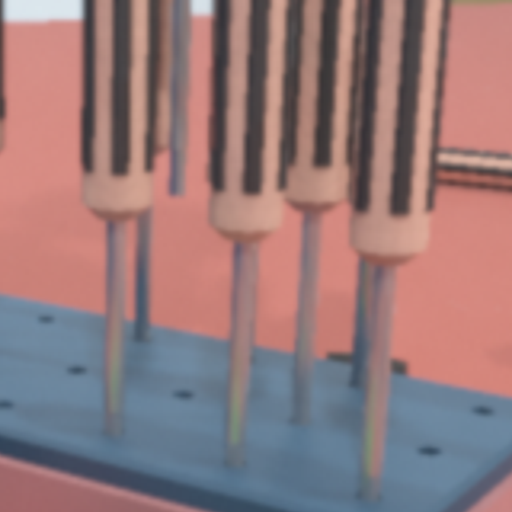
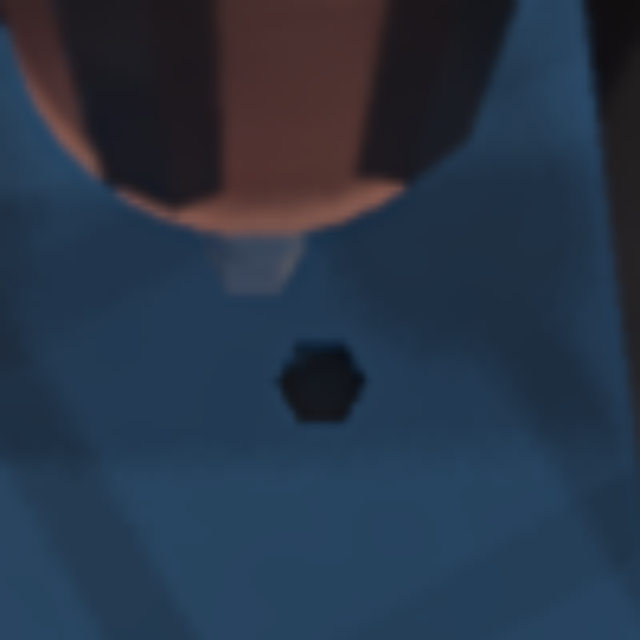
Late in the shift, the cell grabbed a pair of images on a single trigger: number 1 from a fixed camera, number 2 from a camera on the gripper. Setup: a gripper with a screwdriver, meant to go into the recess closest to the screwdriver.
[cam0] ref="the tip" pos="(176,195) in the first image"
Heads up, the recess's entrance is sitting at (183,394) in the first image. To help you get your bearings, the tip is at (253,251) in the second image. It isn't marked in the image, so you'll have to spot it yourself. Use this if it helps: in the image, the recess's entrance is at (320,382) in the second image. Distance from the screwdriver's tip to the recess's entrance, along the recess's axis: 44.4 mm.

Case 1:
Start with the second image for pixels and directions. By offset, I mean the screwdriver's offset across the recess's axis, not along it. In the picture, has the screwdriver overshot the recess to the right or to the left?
It has overshot to the left.

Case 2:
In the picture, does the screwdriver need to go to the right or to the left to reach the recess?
It needs to go to the right.

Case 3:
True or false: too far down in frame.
False

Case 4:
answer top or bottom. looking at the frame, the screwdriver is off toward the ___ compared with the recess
top

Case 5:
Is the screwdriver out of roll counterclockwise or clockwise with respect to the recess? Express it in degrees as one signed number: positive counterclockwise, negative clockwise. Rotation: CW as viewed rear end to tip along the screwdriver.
0
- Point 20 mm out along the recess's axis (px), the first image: (186,308)
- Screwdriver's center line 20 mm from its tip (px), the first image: (179,101)
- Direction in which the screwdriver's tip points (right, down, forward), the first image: [0.01, 0.94, 0.34]
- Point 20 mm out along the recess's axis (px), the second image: (328,341)
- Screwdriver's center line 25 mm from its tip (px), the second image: (254,155)
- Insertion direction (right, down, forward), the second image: [0.01, 0.26, 0.97]
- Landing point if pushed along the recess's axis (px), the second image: (252,362)
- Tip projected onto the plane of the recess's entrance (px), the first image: (171,390)

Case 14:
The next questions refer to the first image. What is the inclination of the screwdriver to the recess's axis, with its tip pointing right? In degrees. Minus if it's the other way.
0

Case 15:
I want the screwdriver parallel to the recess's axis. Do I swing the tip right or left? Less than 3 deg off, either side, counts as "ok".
ok

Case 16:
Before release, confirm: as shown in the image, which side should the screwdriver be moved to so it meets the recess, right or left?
Right

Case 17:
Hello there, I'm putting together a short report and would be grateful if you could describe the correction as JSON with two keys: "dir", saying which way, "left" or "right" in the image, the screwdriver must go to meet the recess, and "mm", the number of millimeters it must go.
{"dir": "right", "mm": 3}
